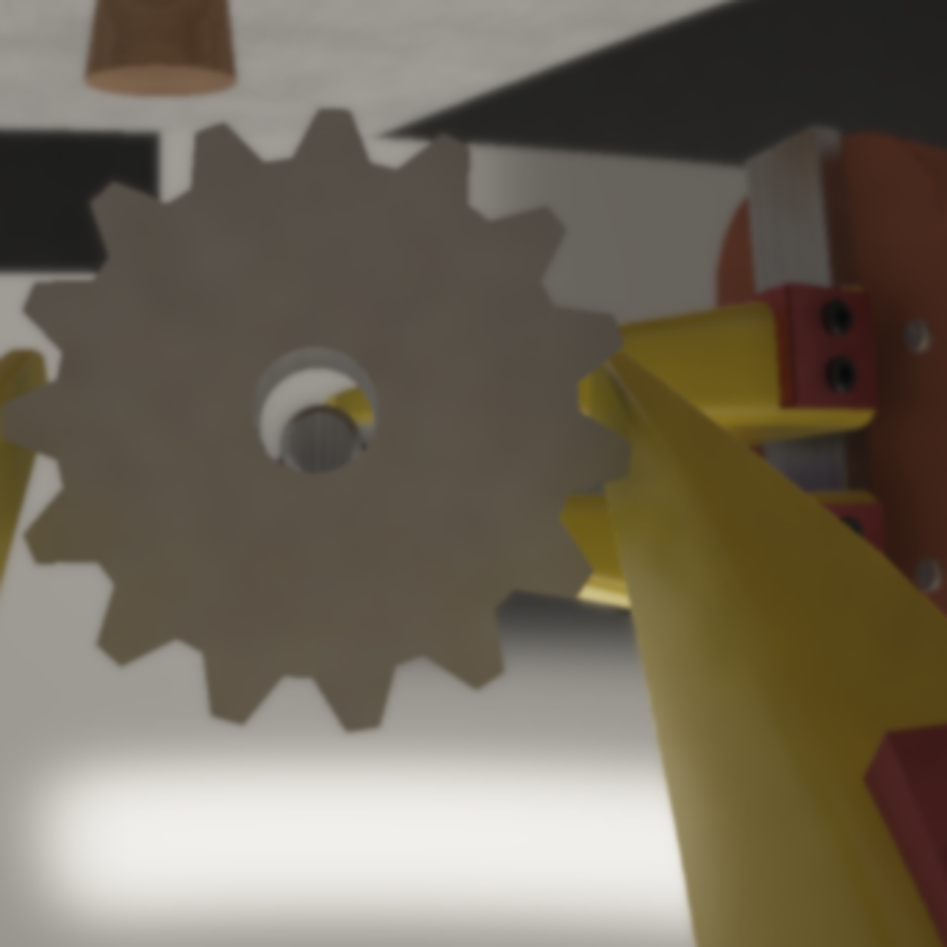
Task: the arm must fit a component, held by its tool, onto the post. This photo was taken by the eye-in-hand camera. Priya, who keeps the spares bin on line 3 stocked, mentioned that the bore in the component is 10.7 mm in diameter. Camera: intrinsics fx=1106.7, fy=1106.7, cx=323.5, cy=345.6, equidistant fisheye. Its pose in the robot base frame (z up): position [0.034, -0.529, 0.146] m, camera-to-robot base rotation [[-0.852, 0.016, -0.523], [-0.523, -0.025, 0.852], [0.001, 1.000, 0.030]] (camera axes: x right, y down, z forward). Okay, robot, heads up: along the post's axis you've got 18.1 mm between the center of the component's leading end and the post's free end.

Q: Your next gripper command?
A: It's lined up and straight, so guide it straight on.
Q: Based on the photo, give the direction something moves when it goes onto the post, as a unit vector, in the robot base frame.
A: [-0.52, 0.83, 0.22]
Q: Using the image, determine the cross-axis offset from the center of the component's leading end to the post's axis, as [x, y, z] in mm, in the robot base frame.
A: [0.0, 0.0, 0.0]
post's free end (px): (320, 444)
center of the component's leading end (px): (317, 425)
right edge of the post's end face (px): (352, 444)
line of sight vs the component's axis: 6.7 deg
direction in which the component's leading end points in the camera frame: [0.01, 0.19, 0.98]
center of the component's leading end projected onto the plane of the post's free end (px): (320, 444)
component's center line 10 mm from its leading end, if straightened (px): (315, 411)
